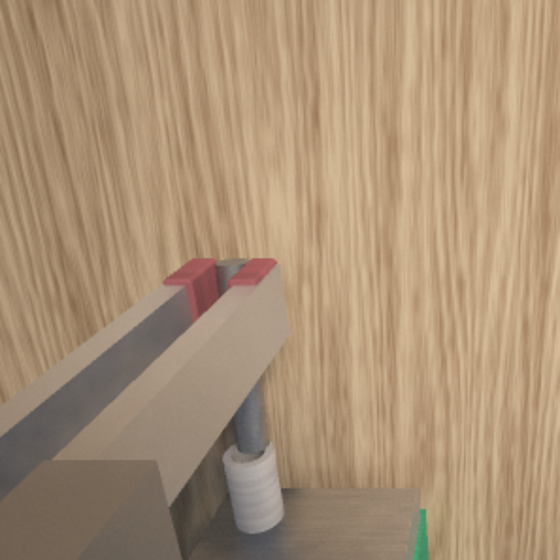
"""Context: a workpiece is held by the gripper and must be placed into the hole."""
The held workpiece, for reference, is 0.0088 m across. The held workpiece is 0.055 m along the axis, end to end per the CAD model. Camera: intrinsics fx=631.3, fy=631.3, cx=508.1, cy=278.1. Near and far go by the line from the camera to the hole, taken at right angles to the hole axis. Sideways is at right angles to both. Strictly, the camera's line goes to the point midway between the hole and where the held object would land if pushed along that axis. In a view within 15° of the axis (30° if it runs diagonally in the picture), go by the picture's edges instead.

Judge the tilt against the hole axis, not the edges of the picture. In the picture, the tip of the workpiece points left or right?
left
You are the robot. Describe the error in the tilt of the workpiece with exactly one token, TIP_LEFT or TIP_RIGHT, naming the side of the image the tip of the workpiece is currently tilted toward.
TIP_LEFT
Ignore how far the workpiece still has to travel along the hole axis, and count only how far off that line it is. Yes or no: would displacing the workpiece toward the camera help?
Yes
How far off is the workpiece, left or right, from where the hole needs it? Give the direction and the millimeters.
1.7 mm right
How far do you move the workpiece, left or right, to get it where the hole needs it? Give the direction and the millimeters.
1.7 mm left
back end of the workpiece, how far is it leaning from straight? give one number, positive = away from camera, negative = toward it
+6°
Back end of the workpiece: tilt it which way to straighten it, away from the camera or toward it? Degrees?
Toward the camera, 6°
